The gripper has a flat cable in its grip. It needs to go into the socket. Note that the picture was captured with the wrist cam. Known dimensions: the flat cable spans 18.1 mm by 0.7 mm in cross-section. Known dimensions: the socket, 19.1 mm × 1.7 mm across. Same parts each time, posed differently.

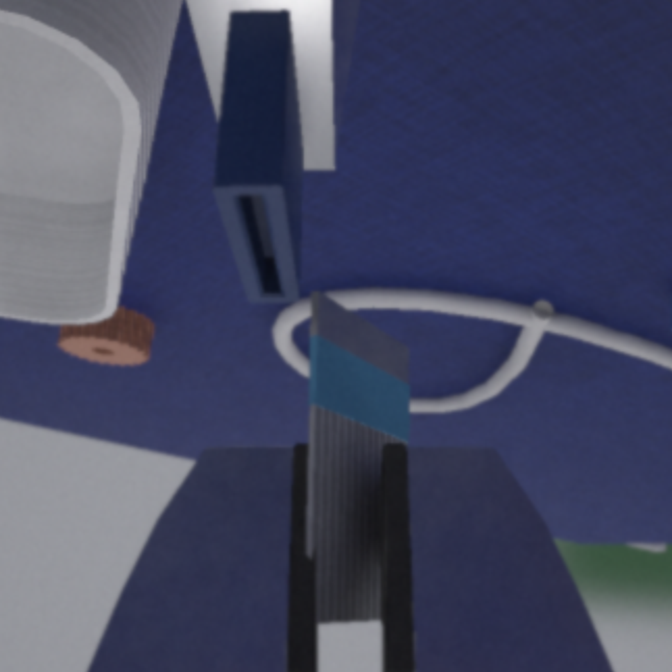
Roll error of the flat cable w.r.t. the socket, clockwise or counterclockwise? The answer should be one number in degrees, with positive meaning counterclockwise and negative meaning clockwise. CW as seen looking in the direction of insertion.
29.6
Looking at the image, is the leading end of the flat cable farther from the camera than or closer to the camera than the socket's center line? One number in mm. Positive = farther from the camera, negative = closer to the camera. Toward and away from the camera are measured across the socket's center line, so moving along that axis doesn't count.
12.8
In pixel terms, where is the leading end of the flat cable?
(365, 322)
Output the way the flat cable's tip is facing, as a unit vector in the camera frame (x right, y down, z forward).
[0.02, -0.99, 0.13]

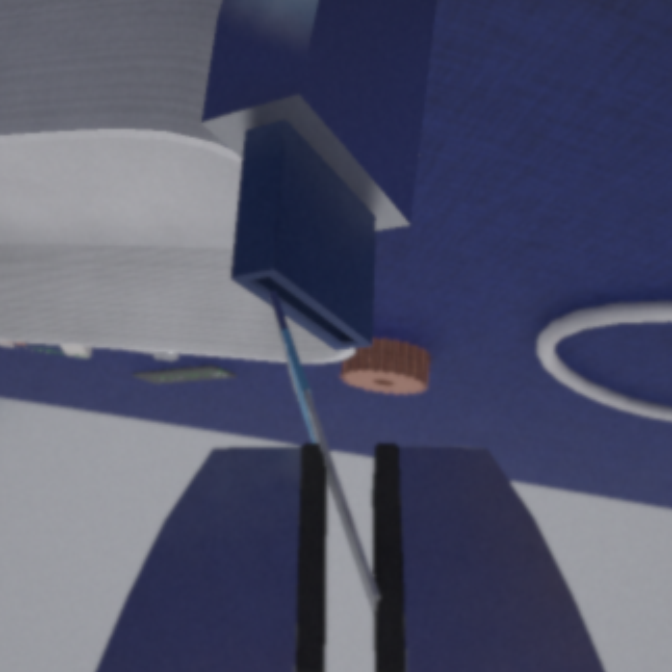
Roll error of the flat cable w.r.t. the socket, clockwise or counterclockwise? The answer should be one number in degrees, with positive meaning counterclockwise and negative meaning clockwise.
-23.5
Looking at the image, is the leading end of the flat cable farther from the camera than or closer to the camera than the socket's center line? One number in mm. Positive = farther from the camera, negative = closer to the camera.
-1.4
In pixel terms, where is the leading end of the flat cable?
(284, 338)
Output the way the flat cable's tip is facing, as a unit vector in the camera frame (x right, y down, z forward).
[-0.31, -0.90, 0.29]

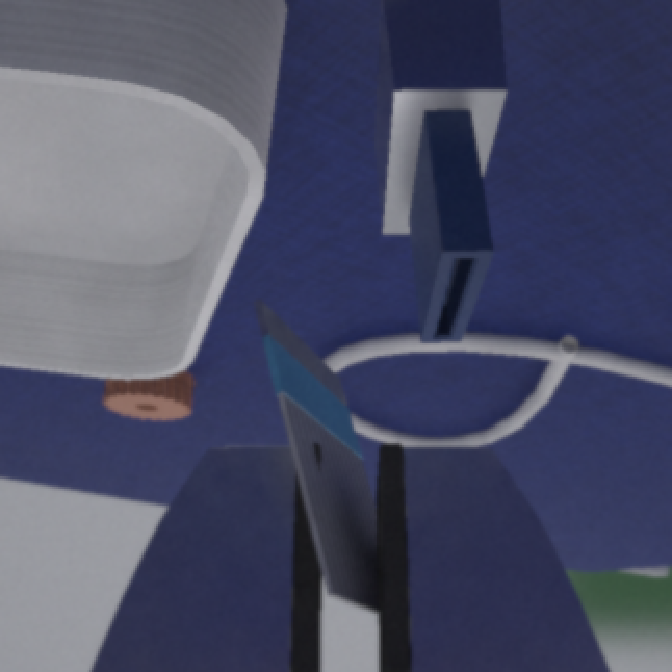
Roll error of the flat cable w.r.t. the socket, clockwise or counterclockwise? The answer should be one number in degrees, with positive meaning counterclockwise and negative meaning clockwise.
21.5
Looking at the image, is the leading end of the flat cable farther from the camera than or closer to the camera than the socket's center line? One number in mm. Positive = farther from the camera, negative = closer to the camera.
-1.1
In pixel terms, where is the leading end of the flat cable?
(300, 343)
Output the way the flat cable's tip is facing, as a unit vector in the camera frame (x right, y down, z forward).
[-0.24, -0.89, 0.39]

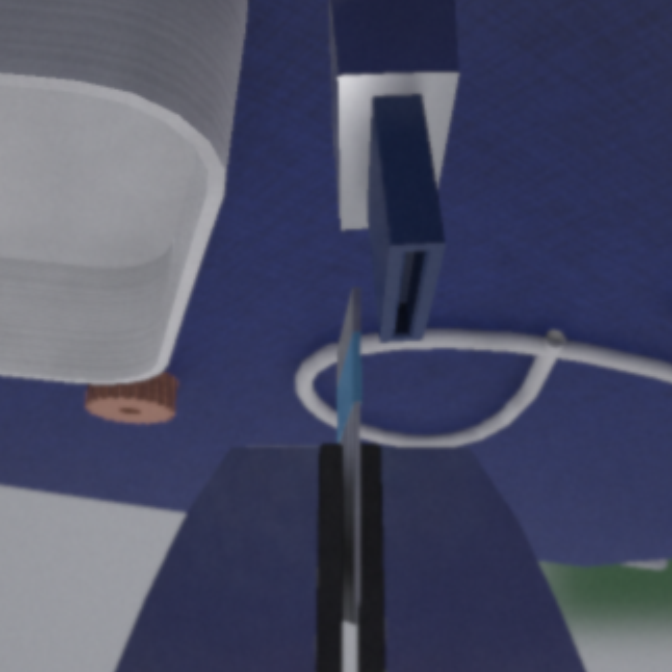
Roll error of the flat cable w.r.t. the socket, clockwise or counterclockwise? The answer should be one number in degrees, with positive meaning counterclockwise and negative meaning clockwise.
-4.7
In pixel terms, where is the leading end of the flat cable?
(347, 322)
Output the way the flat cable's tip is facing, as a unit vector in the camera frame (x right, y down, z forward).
[0.00, -0.99, 0.14]

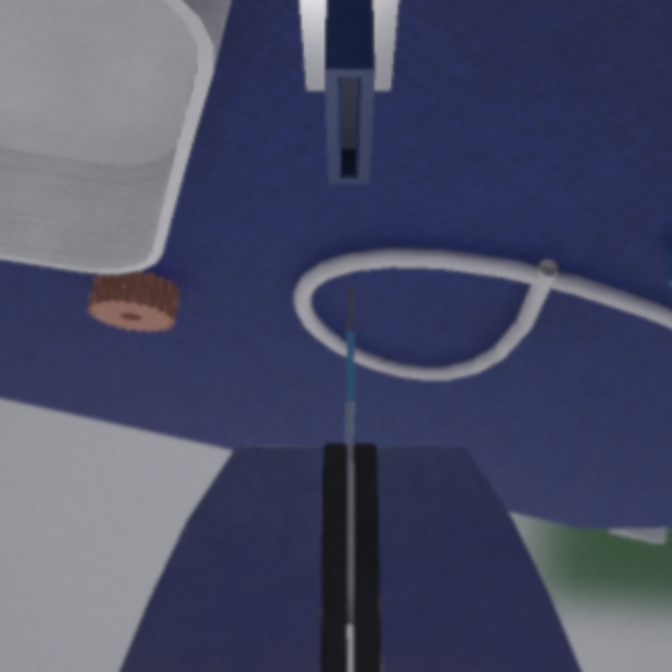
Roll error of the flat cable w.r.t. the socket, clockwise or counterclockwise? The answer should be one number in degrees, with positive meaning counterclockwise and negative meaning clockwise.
0.0
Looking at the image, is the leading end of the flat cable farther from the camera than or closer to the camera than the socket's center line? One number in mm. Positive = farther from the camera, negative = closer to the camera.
0.0
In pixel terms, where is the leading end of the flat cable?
(349, 322)
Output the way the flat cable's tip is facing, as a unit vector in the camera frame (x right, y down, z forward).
[0.00, -0.99, 0.14]

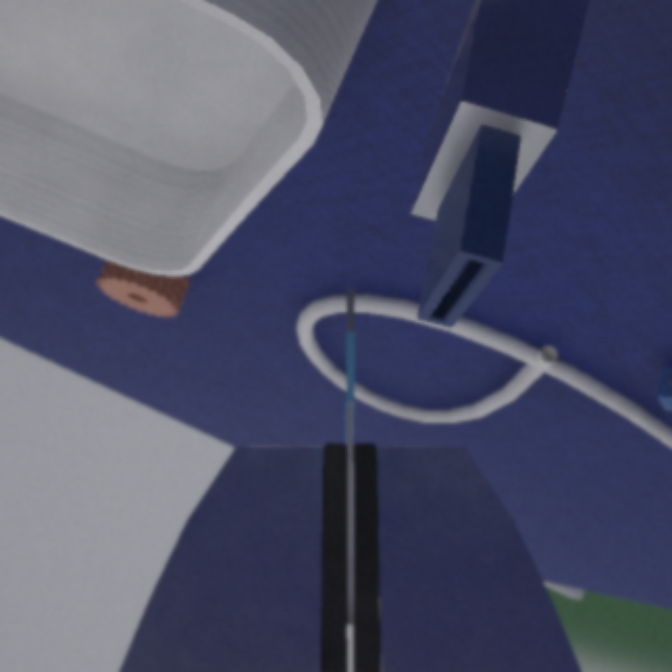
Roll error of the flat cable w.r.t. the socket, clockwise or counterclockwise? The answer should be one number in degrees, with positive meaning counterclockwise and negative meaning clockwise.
6.7
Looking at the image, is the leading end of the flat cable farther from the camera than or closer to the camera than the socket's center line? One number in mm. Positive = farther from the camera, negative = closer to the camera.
-13.0
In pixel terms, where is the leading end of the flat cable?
(349, 322)
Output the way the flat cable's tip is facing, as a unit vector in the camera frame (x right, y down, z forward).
[0.00, -0.99, 0.14]

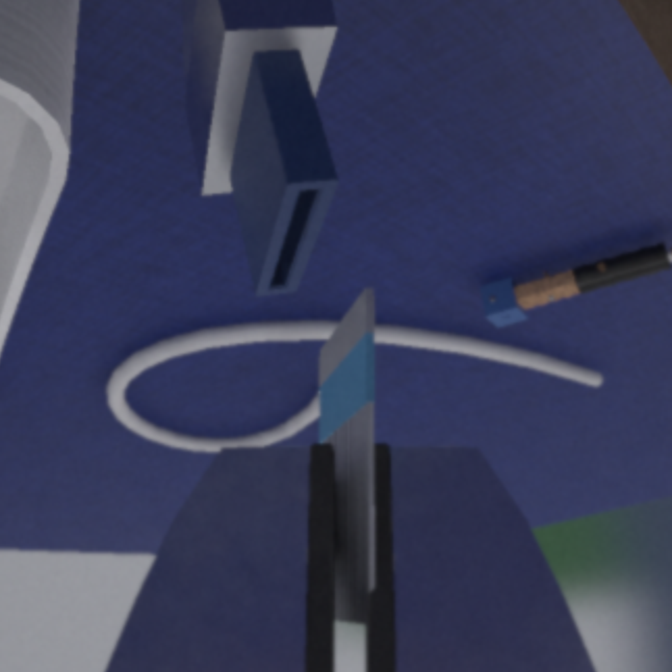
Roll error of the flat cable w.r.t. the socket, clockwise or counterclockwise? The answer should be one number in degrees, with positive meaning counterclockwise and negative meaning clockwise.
-0.4
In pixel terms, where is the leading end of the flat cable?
(343, 322)
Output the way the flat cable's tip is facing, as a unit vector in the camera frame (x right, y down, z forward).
[0.00, -0.99, 0.14]

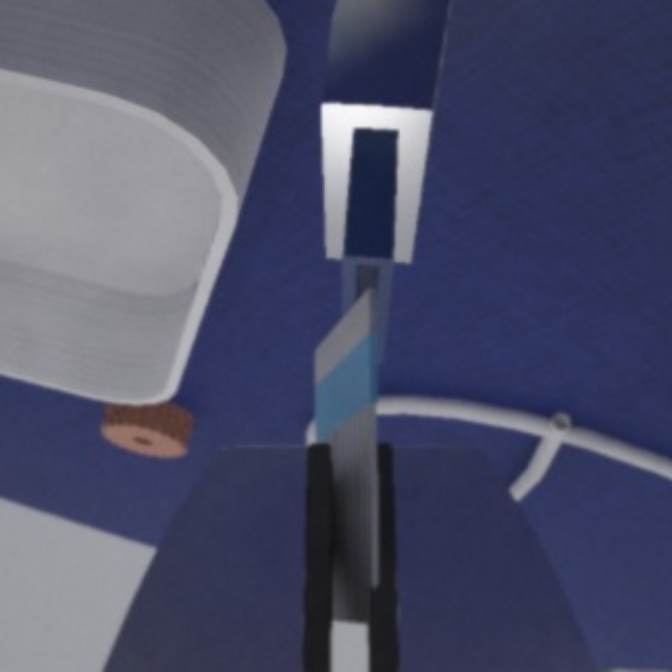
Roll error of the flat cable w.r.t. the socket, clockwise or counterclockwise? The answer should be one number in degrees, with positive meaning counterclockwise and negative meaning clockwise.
-16.5
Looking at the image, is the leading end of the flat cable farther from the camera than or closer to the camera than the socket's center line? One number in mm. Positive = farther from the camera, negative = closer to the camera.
-5.2
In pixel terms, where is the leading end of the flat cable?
(342, 322)
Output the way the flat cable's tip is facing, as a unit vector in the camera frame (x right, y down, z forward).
[0.00, -0.99, 0.14]
